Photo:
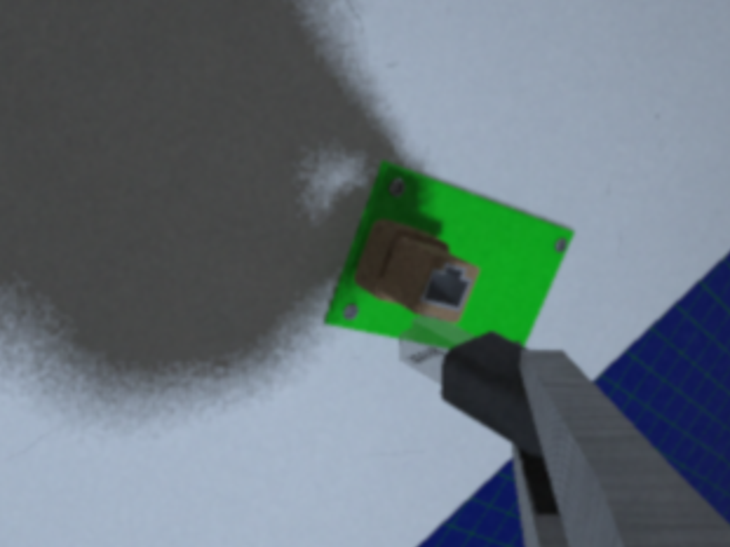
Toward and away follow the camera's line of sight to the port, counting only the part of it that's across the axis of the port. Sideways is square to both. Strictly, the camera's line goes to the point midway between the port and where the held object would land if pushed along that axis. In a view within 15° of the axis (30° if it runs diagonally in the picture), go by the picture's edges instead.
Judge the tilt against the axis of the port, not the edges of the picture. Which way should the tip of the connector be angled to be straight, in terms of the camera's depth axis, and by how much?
Away from the camera, 7°
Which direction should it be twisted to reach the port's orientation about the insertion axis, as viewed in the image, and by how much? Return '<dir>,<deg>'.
clockwise,26
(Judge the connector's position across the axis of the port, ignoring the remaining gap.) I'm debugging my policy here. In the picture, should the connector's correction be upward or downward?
Upward
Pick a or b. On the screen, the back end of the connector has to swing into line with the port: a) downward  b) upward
a
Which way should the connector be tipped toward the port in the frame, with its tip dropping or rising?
rising
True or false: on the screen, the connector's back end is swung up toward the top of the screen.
True
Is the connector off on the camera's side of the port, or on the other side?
the camera's side
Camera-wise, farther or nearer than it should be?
Nearer
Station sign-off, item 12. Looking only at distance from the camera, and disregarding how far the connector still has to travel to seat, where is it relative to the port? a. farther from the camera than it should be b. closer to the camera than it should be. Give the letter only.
b
